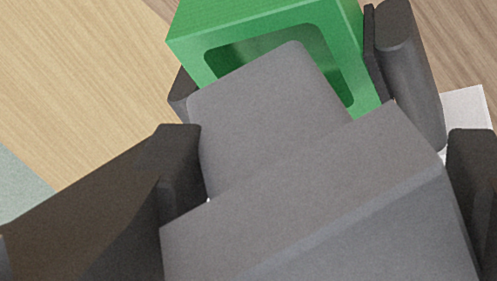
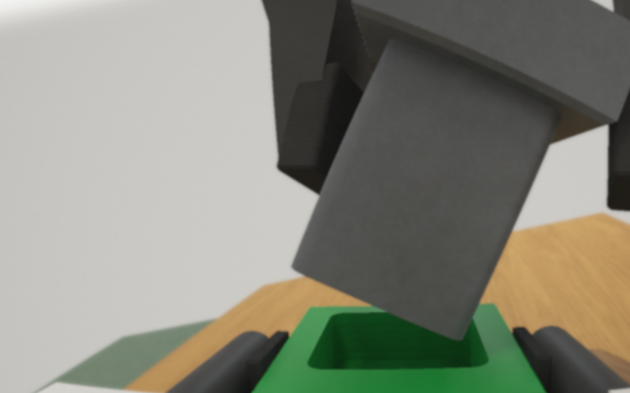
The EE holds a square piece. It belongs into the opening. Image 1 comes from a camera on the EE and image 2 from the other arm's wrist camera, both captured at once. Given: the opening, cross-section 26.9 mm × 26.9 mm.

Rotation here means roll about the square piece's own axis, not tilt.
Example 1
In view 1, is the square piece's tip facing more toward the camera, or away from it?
away
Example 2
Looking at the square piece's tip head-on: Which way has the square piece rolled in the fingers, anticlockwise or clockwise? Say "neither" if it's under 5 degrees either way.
clockwise
